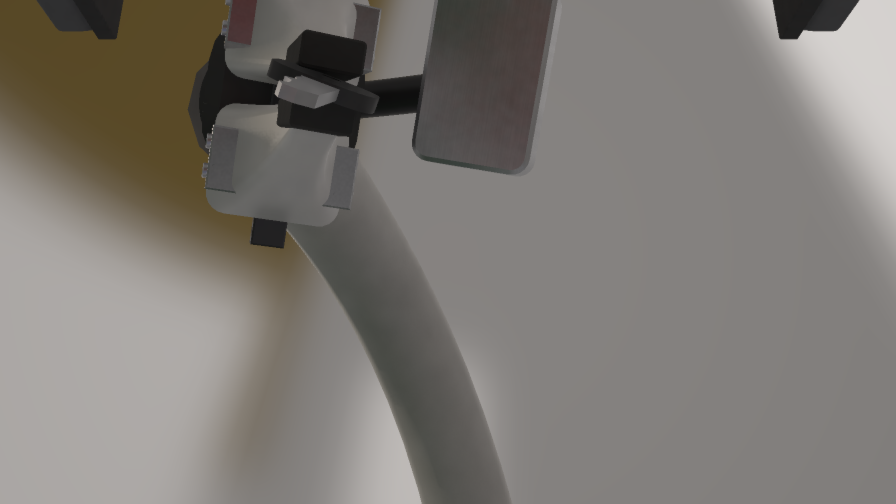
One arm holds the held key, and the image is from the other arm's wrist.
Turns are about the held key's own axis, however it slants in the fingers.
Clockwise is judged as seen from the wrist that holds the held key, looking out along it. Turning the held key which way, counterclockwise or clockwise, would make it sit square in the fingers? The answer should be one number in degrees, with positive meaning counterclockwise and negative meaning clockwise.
-11
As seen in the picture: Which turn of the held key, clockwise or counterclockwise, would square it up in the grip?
Counterclockwise
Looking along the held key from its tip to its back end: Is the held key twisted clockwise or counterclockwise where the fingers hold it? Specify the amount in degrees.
11 degrees clockwise
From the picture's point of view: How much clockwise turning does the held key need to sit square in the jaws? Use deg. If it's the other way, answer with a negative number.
-11
